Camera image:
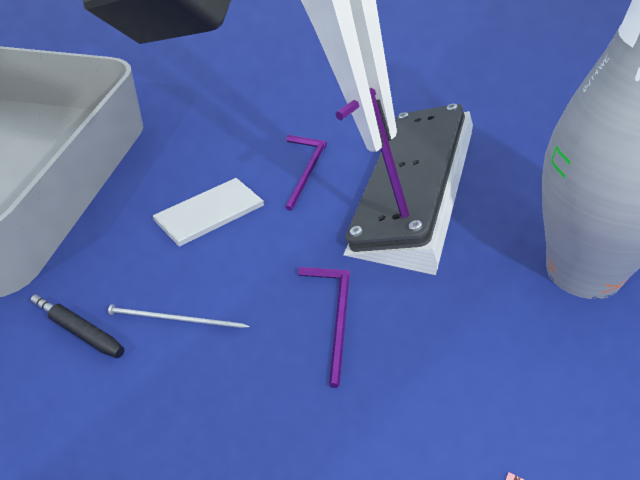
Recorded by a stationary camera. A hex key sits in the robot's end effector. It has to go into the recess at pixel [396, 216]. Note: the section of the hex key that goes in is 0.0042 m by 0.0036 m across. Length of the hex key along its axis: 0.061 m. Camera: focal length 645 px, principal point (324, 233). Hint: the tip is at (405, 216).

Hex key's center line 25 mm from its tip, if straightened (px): (389, 171)
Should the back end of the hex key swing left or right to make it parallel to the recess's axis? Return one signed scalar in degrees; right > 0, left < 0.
-3
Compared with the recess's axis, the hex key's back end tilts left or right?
Right
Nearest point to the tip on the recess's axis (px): (395, 214)
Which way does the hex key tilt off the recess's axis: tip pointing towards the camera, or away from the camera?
Towards
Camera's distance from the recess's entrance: 29.9 cm
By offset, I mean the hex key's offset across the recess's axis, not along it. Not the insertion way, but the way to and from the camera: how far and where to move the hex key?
4.1 mm farther from the camera
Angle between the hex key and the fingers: 0 deg
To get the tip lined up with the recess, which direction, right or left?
Left
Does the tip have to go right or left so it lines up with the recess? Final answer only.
Left
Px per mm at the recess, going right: 2.2
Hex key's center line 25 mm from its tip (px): (390, 167)
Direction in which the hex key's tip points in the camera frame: [0.31, 0.84, 0.46]
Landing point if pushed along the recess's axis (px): (406, 218)
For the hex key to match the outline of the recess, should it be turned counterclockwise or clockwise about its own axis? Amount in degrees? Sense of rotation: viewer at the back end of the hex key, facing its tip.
Can't tell exactly from this view: somewhere between 3 deg counterclockwise and 49 deg counterclockwise. I'd look again from closer, or from another side.
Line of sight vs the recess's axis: 56 deg
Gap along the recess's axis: 1.3 mm
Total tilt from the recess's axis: 7 deg
